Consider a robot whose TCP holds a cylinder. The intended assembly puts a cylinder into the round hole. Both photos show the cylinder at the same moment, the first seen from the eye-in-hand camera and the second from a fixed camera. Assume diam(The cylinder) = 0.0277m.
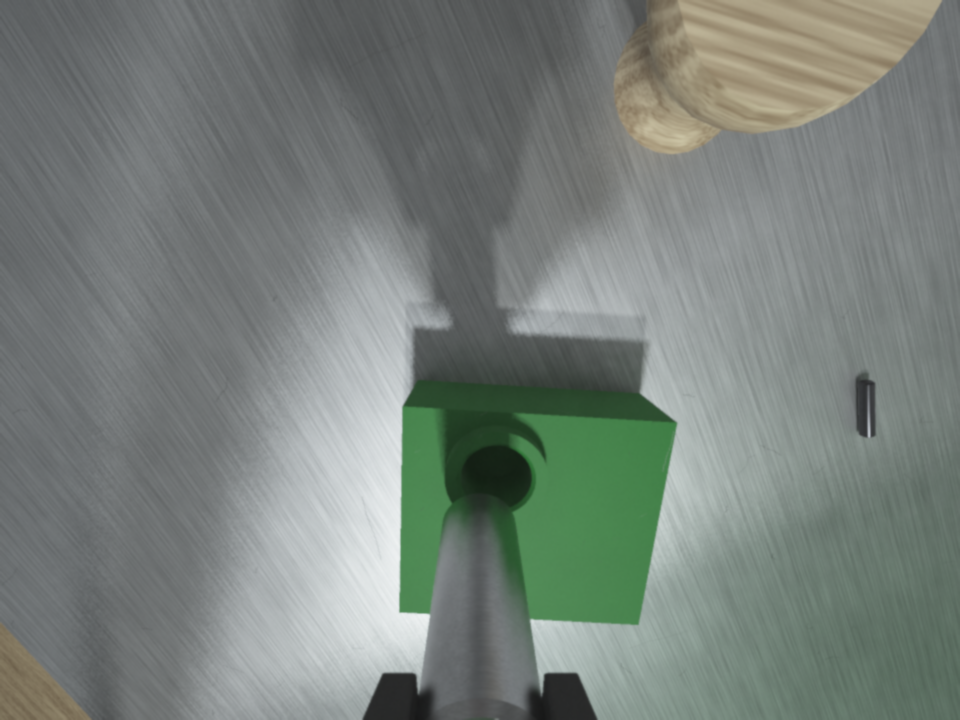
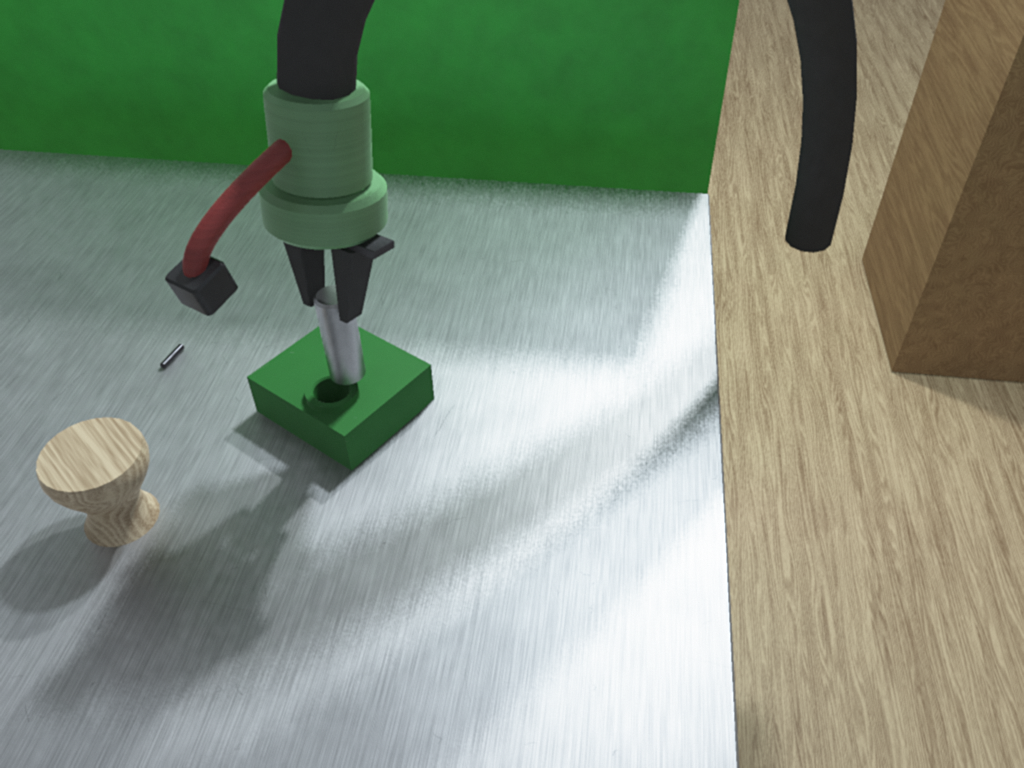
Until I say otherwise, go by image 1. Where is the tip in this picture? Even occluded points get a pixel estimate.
(479,523)
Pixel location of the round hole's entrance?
(496,480)
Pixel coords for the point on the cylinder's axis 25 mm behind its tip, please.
(479,571)
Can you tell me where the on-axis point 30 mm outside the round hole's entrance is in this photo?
(499,528)
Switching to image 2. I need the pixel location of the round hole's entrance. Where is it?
(331,389)
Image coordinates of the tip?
(348,374)
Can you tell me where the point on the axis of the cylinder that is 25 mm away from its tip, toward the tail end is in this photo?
(343,349)
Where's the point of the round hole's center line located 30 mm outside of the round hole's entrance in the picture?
(325,360)
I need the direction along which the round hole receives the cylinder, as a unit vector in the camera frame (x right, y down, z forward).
[0.01, 0.73, 0.69]
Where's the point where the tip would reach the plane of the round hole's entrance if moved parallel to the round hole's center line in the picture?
(349,382)
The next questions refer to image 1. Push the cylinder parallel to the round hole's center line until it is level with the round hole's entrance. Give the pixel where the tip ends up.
(479,510)
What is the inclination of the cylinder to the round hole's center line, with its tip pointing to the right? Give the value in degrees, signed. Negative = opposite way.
-0.6
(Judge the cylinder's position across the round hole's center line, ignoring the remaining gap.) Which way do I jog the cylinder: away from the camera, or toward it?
toward
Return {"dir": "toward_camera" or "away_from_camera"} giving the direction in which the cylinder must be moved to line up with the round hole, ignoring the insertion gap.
{"dir": "toward_camera"}
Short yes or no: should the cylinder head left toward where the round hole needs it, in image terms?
No
